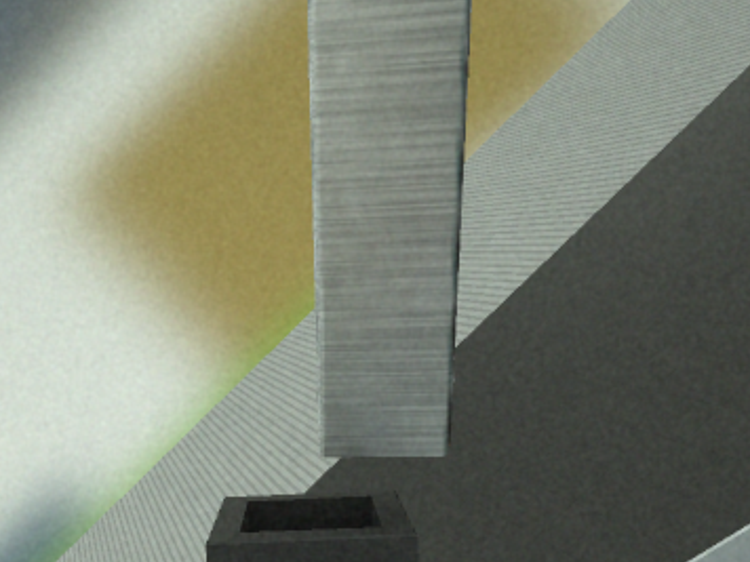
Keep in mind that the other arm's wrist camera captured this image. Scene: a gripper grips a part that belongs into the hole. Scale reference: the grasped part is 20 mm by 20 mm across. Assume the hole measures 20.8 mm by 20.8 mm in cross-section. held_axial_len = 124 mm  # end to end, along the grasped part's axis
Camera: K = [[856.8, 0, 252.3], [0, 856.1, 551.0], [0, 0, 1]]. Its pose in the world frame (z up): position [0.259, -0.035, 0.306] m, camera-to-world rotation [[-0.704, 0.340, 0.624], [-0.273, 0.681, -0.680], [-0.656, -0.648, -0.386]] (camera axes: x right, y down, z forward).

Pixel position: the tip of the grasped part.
(383, 434)

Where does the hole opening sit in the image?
(309, 513)

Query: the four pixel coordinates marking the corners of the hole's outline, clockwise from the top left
(247, 501), (371, 496), (382, 527), (239, 532)

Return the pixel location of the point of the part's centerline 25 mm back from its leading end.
(385, 276)

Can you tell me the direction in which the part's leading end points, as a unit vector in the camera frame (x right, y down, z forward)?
[0.06, 0.89, 0.46]

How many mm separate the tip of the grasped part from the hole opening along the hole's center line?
10.5 mm

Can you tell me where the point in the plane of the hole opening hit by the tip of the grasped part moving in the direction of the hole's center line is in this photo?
(384, 497)

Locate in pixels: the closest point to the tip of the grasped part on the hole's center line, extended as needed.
(307, 446)

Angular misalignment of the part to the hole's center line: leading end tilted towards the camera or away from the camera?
Away

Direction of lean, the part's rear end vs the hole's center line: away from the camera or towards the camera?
Towards

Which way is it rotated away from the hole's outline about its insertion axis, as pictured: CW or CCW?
CW

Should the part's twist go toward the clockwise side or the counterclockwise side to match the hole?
counterclockwise

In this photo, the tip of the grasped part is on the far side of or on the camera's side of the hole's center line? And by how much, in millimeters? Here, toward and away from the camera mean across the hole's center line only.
9.5 mm to the far side

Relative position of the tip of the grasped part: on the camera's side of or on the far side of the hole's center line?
Far side

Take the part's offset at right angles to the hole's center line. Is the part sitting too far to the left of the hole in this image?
No

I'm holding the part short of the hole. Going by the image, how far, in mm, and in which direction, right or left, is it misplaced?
12.1 mm, right

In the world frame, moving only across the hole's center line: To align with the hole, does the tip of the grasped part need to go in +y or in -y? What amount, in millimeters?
10.8 mm +y

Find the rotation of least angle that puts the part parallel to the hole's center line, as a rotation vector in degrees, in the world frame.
[8, 3, 7]

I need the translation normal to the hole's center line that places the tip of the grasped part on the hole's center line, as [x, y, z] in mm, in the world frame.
[5.3, 10.8, 9.6]

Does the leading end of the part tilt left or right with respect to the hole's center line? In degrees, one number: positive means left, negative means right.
0.8

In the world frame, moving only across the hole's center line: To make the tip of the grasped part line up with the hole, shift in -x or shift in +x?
+x
